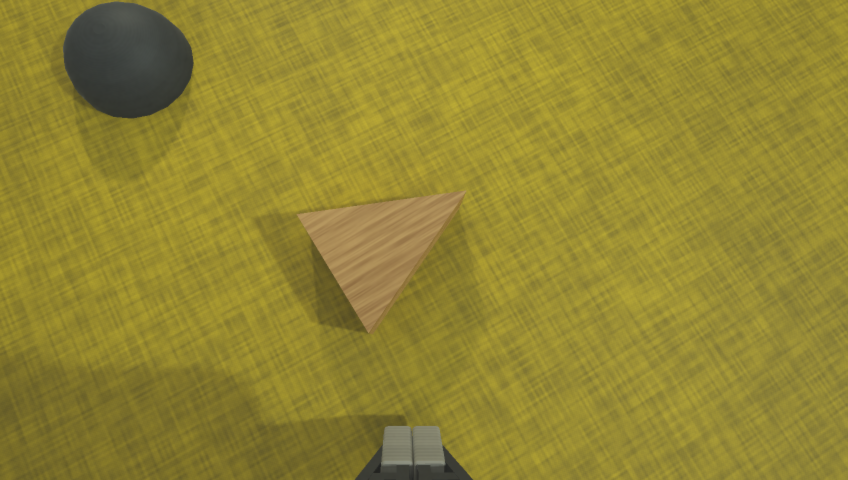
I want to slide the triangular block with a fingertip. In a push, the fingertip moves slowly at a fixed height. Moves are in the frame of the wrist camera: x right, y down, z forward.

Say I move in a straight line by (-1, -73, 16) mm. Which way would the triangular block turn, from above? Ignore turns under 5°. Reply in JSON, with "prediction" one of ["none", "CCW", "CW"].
{"prediction": "CCW"}

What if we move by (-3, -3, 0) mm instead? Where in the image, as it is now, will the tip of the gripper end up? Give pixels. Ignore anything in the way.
(402, 436)

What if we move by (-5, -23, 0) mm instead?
(395, 372)
